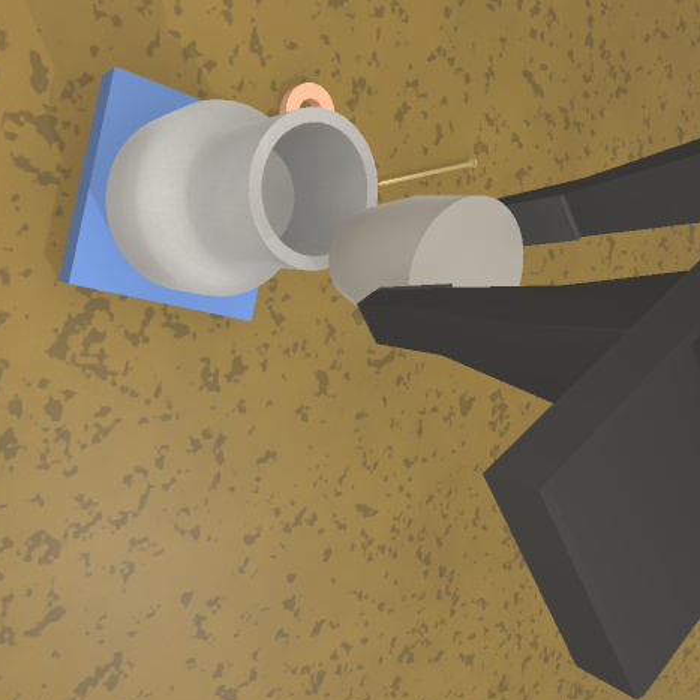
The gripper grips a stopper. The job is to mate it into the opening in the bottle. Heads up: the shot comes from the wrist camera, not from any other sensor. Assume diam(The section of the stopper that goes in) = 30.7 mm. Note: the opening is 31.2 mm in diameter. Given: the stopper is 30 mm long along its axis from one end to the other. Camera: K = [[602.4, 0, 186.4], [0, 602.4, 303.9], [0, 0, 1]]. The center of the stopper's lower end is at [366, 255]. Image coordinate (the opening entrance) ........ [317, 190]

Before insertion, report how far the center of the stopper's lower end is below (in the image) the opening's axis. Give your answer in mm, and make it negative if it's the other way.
+15.9

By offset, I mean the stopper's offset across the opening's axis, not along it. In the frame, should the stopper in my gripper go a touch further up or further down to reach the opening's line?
up

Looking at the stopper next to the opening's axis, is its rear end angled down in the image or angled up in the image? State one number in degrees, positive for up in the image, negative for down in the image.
-6.6

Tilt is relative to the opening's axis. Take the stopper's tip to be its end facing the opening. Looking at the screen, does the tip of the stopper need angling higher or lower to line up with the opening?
Lower

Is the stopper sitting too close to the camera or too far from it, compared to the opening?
Too far

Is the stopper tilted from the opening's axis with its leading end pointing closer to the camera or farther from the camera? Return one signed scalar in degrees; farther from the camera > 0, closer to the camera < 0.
+1.0
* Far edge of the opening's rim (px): [367, 190]
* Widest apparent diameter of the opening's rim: 134 px
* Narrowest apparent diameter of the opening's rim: 105 px
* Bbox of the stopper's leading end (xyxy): [328, 208, 402, 300]
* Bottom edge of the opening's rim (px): [317, 256]
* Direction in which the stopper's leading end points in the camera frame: [-0.43, -0.22, 0.88]
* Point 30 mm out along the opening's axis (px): [417, 179]
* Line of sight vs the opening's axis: 38.5°
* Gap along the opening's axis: 1.5 mm
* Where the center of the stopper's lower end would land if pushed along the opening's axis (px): [362, 255]
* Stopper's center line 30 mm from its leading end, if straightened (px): [471, 259]
